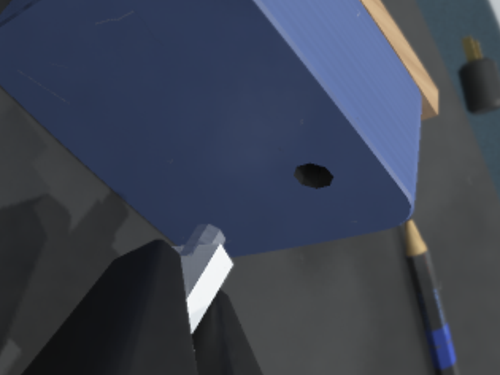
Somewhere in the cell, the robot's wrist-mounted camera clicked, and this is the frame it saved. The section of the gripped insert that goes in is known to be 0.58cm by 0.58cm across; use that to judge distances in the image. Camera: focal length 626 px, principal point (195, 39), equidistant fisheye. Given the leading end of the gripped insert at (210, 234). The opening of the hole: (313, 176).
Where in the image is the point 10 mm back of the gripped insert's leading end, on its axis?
(187, 272)
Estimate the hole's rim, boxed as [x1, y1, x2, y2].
[293, 163, 333, 188]
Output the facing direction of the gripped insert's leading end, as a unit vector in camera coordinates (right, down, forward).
[0.42, -0.46, 0.78]
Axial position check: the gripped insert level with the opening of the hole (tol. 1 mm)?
No
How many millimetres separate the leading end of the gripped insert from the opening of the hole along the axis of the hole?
7.7 mm
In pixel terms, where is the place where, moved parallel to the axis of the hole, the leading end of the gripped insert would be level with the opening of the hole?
(221, 202)
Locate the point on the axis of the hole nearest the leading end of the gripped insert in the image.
(305, 212)
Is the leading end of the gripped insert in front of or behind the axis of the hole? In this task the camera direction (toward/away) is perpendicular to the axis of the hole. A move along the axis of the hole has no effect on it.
Behind
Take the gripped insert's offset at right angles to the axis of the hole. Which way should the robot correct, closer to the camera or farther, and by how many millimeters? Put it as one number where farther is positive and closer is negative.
-16.1 mm
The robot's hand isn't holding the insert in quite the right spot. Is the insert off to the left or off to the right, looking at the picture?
It's off to the left.
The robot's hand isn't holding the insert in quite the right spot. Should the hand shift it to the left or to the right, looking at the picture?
It should shift it to the right.
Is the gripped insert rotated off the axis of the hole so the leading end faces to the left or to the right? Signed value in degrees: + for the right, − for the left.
9
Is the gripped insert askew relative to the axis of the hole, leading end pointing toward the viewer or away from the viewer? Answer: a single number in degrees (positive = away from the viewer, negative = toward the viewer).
10
